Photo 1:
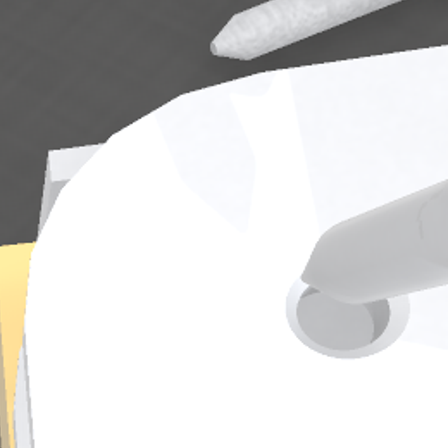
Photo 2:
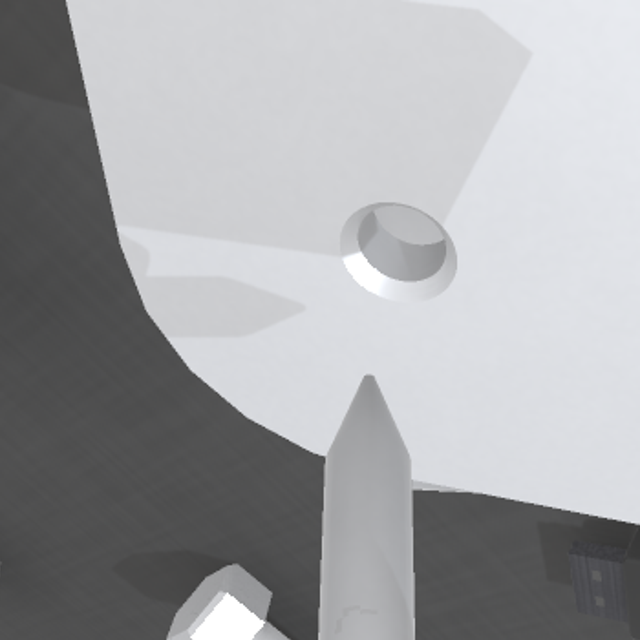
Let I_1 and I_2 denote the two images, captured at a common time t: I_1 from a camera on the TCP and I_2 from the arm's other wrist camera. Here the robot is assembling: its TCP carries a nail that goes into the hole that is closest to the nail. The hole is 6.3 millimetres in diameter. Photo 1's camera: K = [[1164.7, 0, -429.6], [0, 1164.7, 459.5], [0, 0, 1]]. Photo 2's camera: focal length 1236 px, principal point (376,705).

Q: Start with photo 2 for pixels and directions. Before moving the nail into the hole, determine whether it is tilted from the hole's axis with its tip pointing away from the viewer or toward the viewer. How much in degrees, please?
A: Away, 9.3 degrees
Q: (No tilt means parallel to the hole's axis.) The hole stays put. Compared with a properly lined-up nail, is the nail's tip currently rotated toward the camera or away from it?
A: The tip is rotated 9.3° away from the camera.
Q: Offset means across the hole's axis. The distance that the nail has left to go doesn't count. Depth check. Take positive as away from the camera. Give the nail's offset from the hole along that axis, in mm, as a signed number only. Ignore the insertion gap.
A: +4.3
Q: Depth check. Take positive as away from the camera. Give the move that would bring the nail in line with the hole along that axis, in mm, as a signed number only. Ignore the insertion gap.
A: -4.3
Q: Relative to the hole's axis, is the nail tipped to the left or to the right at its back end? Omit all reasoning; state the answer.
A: Right
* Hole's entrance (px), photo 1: (346,307)
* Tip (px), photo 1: (307,277)
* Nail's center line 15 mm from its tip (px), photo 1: (407,245)
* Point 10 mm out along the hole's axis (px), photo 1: (389,259)
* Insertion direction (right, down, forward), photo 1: [0.32, 0.21, 0.92]
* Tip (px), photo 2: (369,379)
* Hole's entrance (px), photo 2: (398,254)
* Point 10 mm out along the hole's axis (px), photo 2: (360,357)
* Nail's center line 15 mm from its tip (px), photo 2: (367,540)
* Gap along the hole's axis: 7.5 mm
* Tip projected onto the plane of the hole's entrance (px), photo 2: (395,303)
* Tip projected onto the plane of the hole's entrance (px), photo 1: (281,311)
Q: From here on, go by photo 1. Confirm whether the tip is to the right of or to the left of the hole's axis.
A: Left
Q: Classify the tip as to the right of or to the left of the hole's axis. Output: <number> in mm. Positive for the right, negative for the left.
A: -4.4
